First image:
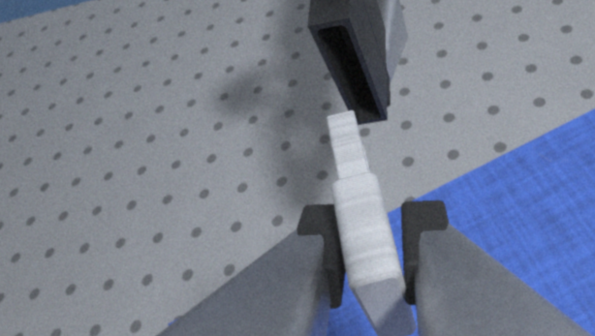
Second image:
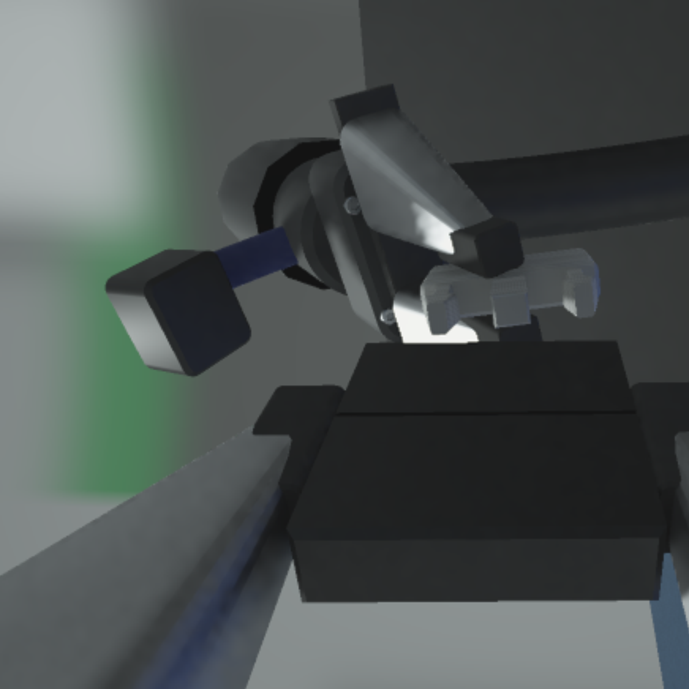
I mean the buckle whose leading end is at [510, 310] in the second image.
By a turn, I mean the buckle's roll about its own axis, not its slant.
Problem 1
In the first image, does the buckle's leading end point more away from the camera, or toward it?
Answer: Away
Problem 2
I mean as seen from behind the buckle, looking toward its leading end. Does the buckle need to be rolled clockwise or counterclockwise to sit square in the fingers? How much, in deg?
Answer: Clockwise, 6°
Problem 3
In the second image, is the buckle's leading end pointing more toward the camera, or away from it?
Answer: Toward
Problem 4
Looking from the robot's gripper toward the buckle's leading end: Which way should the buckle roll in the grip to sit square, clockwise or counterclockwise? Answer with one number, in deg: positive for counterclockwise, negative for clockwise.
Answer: -6
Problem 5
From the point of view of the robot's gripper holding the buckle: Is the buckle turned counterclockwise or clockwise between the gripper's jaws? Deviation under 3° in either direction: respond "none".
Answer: Counterclockwise
